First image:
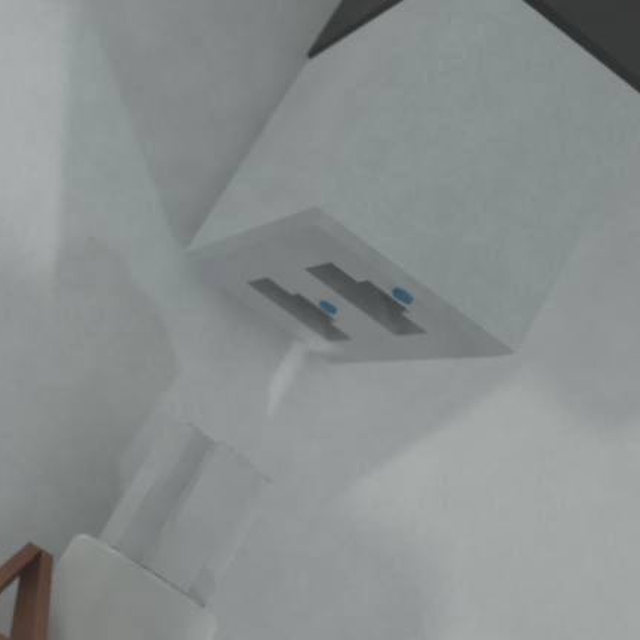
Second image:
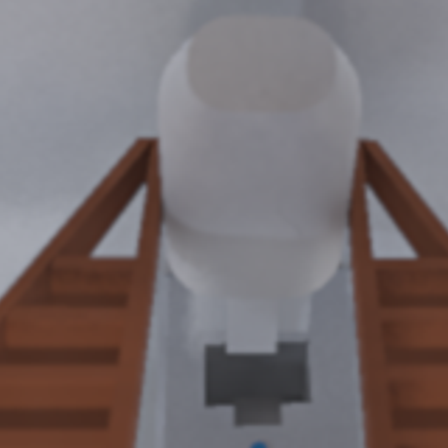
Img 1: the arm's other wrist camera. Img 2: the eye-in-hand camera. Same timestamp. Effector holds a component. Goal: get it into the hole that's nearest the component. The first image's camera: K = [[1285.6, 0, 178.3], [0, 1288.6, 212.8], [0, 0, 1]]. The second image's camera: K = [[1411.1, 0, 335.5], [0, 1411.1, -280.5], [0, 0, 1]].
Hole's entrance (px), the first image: (299, 310)
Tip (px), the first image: (221, 452)
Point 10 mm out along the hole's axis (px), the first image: (253, 386)
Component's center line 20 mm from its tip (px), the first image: (123, 619)
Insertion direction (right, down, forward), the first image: [0.53, -0.81, 0.27]
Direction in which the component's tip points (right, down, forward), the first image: [0.52, -0.80, 0.31]
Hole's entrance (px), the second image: (257, 373)
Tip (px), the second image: (252, 300)
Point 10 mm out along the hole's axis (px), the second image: (258, 334)
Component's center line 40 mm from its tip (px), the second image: (259, 103)
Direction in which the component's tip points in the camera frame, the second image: [-0.06, 0.71, 0.71]
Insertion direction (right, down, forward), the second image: [-0.05, 0.74, 0.67]
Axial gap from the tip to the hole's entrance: 18 mm
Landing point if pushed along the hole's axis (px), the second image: (250, 372)
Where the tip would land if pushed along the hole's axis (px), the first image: (304, 314)

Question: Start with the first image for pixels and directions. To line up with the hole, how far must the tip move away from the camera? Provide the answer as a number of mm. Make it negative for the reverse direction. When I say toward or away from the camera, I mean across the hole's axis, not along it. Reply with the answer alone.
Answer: 0

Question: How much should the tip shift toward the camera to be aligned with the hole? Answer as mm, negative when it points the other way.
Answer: 0

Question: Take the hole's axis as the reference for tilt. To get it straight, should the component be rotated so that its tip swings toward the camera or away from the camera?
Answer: Toward the camera

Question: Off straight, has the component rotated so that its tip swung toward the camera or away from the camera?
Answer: Away from the camera

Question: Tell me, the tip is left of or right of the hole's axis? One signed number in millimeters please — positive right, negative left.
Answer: 1

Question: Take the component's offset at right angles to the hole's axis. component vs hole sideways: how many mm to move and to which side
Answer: 1 mm, left
